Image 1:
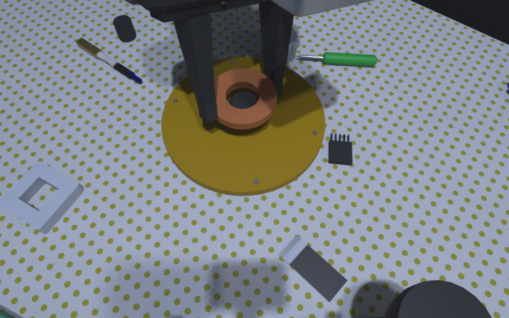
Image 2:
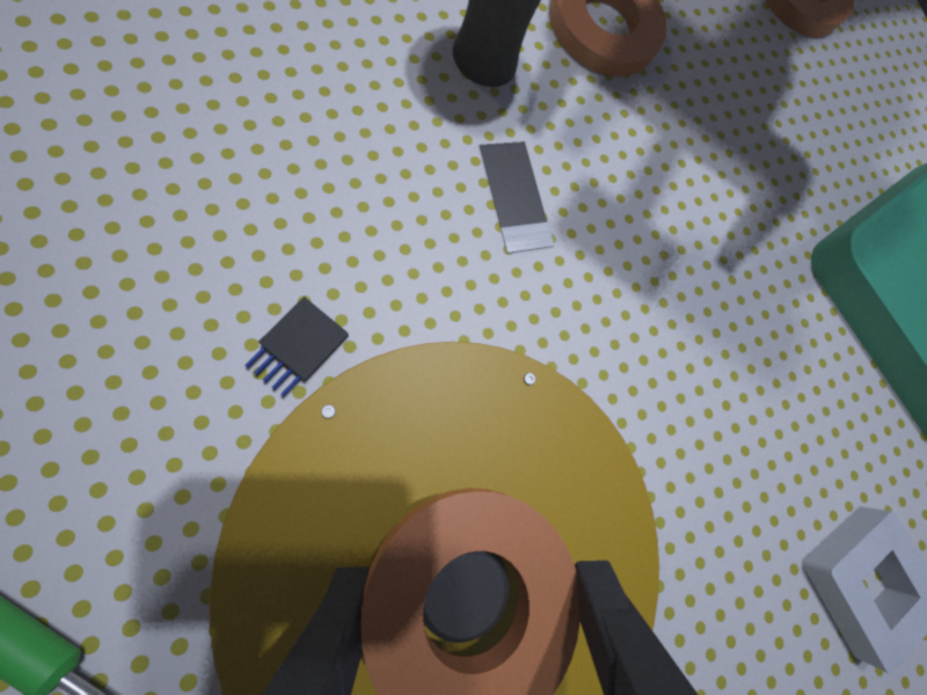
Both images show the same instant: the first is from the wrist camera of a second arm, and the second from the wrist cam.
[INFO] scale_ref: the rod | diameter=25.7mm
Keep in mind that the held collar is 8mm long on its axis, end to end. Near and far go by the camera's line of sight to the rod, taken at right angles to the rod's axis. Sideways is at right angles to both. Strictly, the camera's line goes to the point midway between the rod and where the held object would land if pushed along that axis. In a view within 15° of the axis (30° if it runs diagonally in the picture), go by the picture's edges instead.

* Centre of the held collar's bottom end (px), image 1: [242, 100]
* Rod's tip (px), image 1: [244, 102]
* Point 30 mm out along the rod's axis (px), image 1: [243, 76]
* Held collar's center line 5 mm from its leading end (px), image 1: [242, 97]
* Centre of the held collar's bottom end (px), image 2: [470, 598]
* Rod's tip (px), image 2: [465, 592]
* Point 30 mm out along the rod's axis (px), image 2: [499, 655]
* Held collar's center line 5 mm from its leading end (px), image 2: [475, 606]
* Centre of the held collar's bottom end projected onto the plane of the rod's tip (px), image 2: [469, 596]
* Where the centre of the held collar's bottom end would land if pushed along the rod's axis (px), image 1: [242, 101]

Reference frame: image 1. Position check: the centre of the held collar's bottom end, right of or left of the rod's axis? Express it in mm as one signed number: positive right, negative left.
-1.6

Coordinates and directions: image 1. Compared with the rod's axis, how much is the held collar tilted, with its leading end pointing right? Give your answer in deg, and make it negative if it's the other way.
0

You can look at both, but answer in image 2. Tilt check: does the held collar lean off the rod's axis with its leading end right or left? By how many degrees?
Left, 1°
